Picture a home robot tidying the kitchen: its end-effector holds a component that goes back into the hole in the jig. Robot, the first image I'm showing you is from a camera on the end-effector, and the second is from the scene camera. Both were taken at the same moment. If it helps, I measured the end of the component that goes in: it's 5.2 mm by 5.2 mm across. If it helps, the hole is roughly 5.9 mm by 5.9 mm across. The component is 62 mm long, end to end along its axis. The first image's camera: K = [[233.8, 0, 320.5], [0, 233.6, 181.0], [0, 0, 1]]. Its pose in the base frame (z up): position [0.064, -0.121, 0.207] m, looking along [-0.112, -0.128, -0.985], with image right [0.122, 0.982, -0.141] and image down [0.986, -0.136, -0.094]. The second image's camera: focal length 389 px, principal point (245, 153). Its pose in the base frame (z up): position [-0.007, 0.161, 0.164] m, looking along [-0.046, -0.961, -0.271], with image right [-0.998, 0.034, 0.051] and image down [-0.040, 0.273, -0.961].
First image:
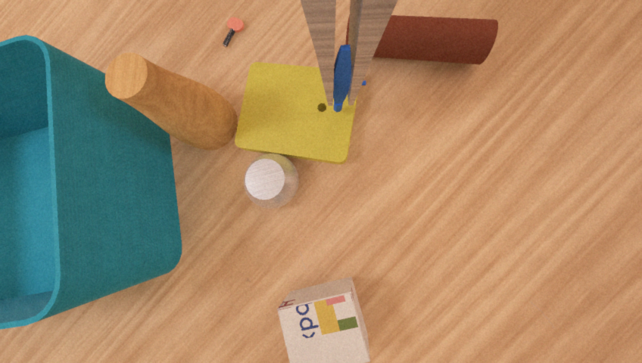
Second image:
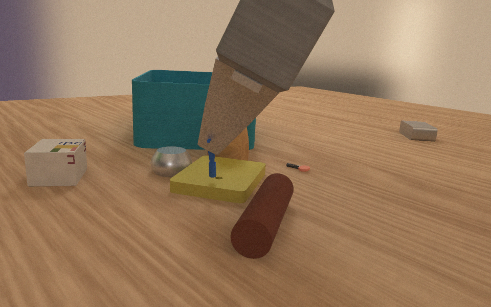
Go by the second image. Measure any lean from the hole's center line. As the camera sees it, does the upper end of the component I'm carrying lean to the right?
No

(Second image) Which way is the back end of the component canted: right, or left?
It's canted left.

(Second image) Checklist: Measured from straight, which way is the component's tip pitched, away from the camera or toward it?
The tip is pitched 6° away from the camera.

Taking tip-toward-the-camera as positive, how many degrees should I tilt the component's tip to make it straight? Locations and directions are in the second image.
6 degrees

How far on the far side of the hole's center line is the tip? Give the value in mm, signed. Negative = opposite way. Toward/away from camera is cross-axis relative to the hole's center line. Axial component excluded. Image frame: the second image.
-10.0

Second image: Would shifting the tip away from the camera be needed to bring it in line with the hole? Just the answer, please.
Yes

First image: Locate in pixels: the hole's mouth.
(321, 107)

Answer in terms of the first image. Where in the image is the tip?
(337, 108)

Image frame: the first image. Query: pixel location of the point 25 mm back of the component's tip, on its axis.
(339, 90)

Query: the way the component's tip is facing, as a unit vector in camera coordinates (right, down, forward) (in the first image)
[0.02, 0.05, 1.00]

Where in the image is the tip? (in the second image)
(212, 176)

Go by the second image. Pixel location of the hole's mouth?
(218, 177)

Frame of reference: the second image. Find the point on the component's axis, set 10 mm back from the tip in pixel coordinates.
(212, 164)

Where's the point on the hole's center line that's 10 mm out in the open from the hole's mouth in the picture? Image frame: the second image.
(219, 166)

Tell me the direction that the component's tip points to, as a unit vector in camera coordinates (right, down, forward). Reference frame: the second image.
[0.01, 0.93, 0.38]

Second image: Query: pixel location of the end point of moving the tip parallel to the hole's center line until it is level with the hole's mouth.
(212, 182)

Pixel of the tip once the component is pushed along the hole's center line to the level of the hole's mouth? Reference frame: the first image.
(338, 111)

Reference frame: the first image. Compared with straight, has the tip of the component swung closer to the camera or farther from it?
farther

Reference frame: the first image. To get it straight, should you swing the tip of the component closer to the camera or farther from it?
closer
